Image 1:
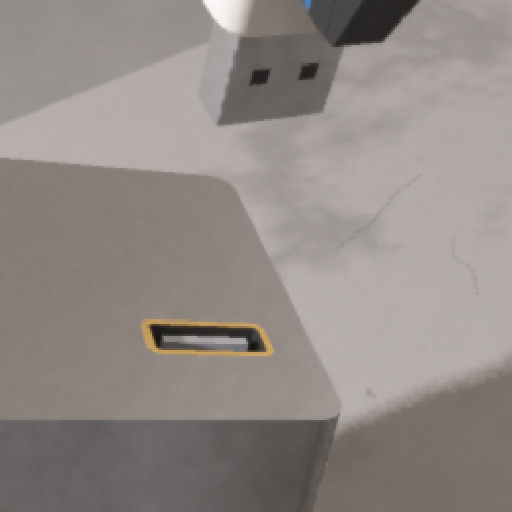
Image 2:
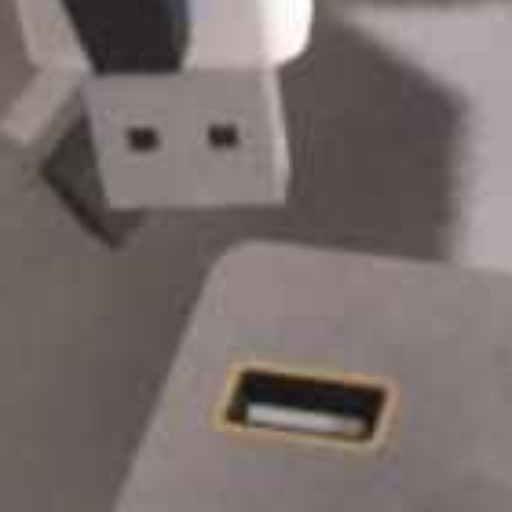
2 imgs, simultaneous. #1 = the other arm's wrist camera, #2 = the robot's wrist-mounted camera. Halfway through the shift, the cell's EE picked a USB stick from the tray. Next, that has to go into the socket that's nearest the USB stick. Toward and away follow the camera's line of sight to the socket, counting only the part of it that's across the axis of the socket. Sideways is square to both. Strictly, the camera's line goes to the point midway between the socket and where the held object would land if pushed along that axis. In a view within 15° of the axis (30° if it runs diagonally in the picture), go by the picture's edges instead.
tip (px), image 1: [260, 105]
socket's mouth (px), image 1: [208, 338]
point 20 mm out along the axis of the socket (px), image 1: [239, 173]
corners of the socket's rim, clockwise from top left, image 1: [147, 323], [257, 327], [268, 353], [156, 350]
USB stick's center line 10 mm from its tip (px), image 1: [284, 19]
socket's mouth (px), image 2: [305, 405]
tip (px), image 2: [199, 189]
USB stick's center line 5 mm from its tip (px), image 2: [188, 128]
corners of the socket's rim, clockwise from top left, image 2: [241, 367], [389, 388], [371, 444], [221, 422]
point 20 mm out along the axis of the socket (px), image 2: [238, 257]
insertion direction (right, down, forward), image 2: [0.14, 0.53, 0.84]
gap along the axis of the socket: 27.4 mm
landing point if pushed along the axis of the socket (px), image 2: [296, 401]
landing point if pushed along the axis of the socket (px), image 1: [215, 339]

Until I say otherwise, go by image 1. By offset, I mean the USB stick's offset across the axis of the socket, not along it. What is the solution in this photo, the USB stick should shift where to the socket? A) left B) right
A

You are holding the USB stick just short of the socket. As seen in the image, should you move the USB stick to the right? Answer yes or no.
No

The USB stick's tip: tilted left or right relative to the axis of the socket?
left

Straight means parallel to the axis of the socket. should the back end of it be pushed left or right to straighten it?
left

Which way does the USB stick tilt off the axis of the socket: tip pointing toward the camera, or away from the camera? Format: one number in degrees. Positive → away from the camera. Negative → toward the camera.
+17.4

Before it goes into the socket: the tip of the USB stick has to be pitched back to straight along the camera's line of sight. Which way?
Toward the lens

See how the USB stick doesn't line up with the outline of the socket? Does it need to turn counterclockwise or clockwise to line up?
clockwise

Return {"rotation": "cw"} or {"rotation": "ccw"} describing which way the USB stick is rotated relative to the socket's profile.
{"rotation": "ccw"}

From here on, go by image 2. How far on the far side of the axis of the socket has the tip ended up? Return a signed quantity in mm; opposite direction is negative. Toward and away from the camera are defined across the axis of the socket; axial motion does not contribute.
+0.7

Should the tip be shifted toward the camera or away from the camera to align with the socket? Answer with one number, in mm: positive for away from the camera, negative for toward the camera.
-0.7
